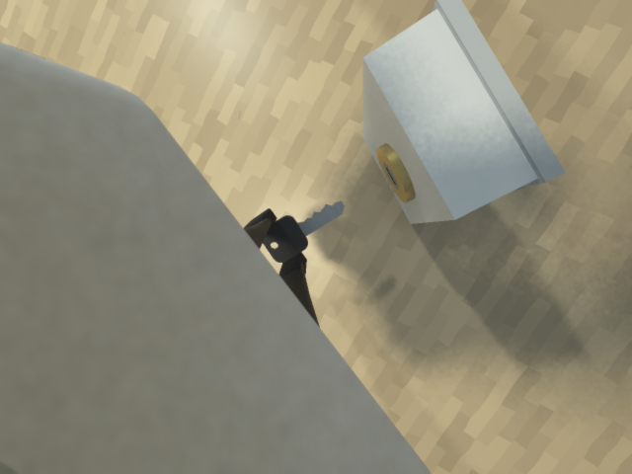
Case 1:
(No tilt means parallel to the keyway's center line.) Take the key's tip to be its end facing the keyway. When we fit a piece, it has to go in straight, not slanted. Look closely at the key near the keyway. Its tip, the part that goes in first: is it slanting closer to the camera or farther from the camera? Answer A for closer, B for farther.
B
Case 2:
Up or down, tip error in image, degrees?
Up 2°
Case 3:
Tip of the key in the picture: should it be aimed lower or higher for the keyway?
lower
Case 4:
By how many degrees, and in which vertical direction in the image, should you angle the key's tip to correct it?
2° down
